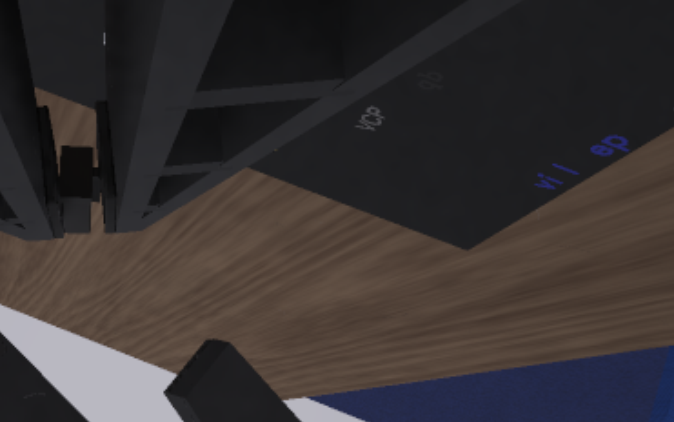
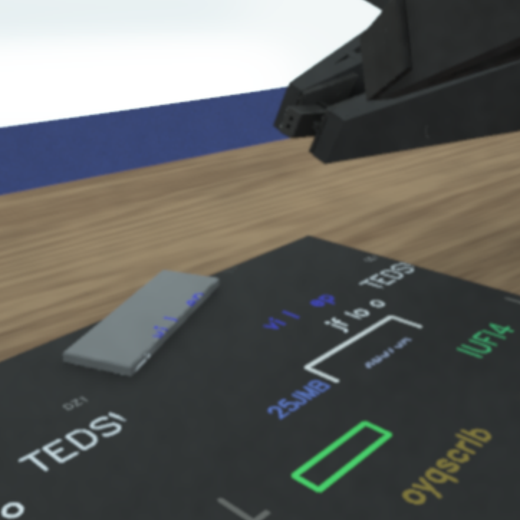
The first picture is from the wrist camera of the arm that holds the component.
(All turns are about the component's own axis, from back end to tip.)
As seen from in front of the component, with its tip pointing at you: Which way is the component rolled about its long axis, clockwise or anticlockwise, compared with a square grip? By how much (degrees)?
7° anticlockwise
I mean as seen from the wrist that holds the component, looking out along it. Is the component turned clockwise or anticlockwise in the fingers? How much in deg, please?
7° clockwise
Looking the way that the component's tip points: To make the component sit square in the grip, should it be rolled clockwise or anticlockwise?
Anticlockwise
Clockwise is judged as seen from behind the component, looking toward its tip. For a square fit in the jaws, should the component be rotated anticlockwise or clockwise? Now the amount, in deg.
7° anticlockwise
